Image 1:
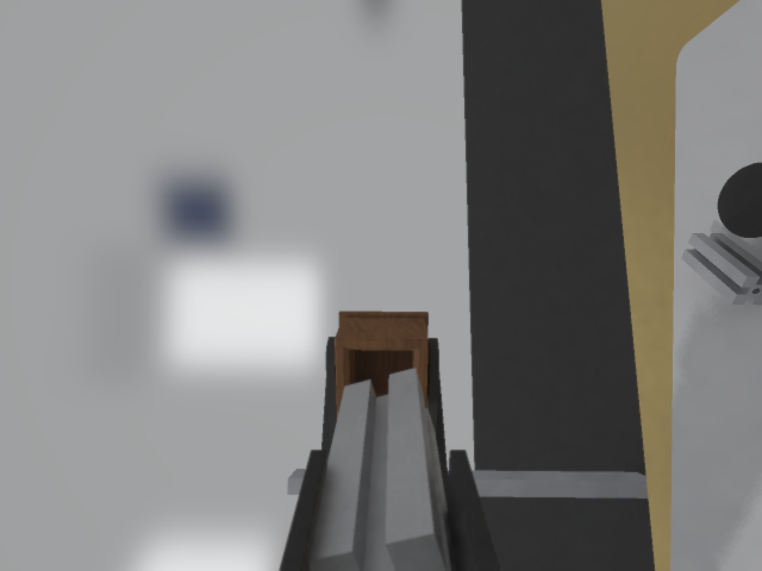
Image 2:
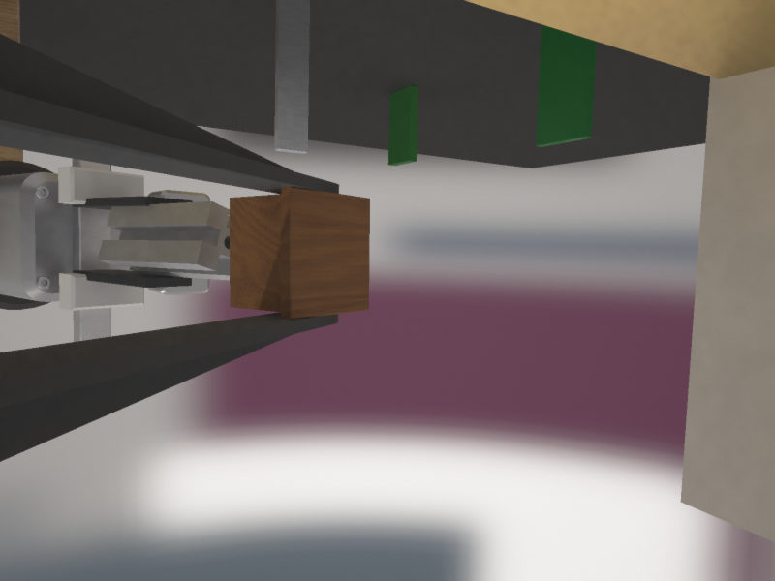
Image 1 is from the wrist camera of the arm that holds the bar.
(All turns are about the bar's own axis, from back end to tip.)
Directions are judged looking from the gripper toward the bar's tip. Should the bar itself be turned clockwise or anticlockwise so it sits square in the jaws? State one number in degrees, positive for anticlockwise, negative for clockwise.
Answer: -17
